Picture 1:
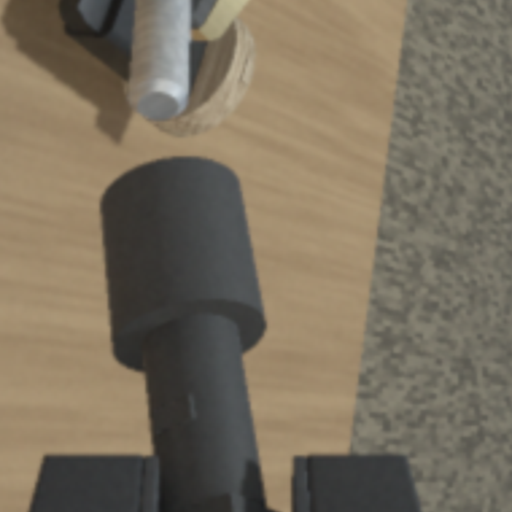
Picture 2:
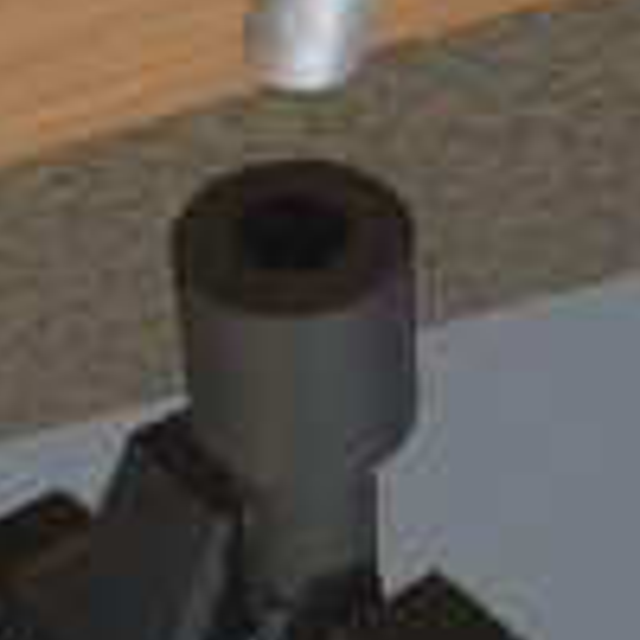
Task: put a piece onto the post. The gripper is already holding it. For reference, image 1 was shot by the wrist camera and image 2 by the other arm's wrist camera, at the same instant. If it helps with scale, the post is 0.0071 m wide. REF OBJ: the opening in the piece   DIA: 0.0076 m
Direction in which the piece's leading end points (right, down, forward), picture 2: [-0.18, -0.73, -0.66]
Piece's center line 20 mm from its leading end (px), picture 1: (196, 383)
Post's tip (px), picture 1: (157, 106)
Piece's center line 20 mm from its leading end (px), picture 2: (304, 447)
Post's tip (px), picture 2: (297, 63)
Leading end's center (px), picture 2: (290, 232)
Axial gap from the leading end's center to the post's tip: 12 mm
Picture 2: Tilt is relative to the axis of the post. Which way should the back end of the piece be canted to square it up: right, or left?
It should be canted left.
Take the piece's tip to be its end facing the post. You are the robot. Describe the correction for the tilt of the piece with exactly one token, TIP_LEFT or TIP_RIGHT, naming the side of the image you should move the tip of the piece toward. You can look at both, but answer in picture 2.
TIP_RIGHT
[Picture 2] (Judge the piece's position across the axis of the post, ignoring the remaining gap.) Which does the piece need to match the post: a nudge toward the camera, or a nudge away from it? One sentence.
It needs a nudge away from the camera.
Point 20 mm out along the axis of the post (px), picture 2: (253, 300)
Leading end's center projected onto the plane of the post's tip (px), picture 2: (320, 79)
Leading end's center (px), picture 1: (170, 195)
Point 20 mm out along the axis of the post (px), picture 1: (149, 258)
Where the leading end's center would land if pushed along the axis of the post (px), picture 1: (173, 106)
